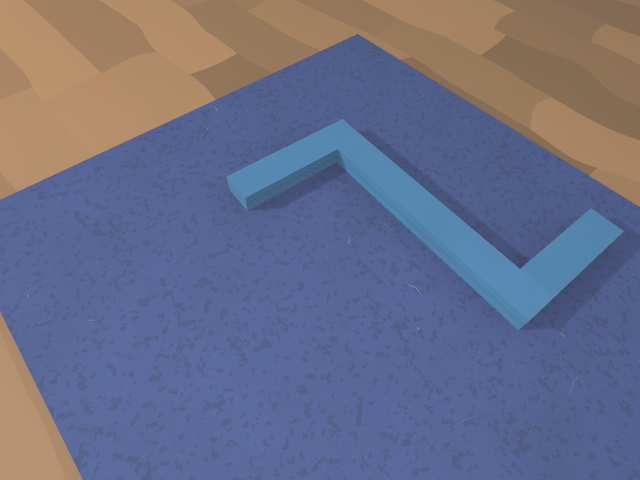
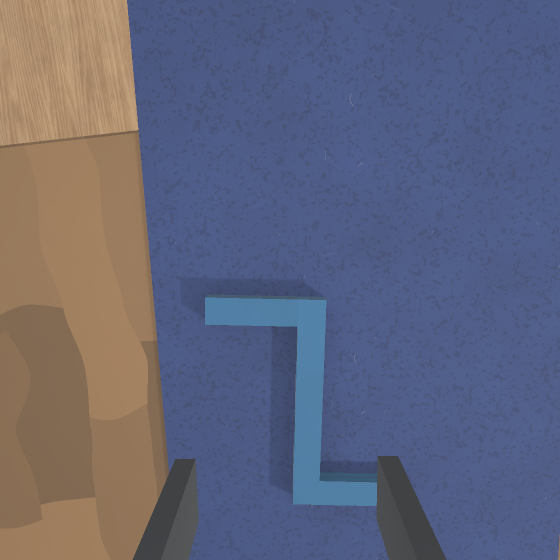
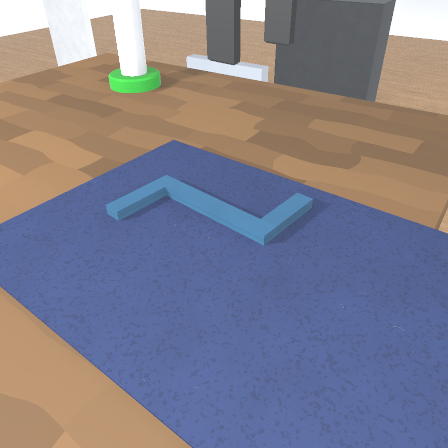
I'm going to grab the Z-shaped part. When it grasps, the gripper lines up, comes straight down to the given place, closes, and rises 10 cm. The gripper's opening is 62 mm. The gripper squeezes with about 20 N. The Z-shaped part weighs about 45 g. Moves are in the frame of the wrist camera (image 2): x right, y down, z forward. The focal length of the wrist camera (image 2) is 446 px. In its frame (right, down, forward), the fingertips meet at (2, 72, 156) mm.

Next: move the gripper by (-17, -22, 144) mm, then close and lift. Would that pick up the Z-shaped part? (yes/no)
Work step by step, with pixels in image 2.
Open fingertips: (212, 354) and (305, 353)
Their height above the table: 3 mm
Way in: a finger hits the Z-shaped part at (313, 370).
Answer: no
